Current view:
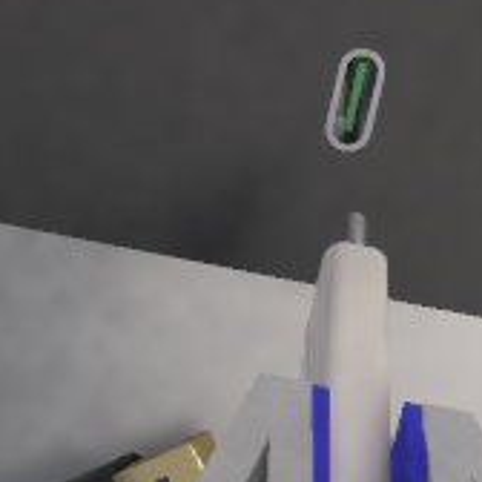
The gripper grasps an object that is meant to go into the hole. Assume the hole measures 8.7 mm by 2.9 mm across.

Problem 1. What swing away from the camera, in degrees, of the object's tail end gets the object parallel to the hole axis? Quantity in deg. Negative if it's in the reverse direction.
-5.3
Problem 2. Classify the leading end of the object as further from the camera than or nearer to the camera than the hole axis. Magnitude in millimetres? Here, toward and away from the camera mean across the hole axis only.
Further, 4 mm
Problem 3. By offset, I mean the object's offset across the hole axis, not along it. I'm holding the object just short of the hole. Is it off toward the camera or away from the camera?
It's off away from the camera.
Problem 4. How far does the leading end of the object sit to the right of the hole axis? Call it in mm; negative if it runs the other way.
-1
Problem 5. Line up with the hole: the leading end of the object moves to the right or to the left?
Right
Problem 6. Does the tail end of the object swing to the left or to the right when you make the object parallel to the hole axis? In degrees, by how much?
Right, 1.3°
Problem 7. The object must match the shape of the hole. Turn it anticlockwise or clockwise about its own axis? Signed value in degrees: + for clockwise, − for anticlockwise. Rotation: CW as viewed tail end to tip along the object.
0.0
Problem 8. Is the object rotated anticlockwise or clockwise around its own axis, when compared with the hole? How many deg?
0.0°
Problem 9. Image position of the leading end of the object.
(345,255)
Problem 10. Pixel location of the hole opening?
(355,100)
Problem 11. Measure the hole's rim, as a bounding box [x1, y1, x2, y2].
[332, 55, 378, 144]
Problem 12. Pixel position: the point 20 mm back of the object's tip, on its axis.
(344,385)
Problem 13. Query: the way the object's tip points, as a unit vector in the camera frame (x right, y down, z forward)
[-0.06, -0.52, 0.85]
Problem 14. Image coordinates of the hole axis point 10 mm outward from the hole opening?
(357,138)
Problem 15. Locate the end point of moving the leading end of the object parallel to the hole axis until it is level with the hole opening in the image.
(342,146)
